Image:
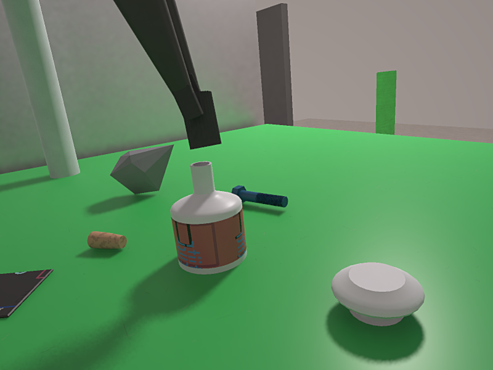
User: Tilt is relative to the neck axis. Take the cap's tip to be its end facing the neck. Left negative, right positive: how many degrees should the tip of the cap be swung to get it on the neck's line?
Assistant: -4°
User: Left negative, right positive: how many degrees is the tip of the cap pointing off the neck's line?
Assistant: 4°
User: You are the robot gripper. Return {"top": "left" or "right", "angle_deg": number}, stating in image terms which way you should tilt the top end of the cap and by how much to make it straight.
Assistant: {"top": "right", "angle_deg": 4}
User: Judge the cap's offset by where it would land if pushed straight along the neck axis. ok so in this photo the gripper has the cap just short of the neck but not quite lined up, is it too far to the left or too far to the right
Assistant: too far to the right
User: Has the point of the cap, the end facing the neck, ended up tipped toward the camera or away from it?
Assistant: Toward the camera
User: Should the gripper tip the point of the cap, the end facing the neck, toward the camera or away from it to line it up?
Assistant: Away from it
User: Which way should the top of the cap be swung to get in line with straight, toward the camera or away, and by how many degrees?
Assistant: Toward the camera, 10°
